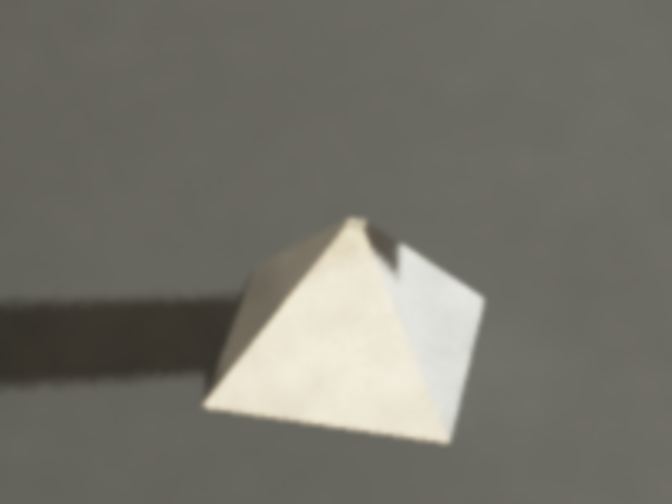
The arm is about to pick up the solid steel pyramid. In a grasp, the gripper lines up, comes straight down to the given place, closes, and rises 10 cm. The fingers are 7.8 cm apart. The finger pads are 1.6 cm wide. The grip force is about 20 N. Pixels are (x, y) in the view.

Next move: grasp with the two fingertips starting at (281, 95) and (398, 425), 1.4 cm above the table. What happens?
It slips out of the fingers as they lift.
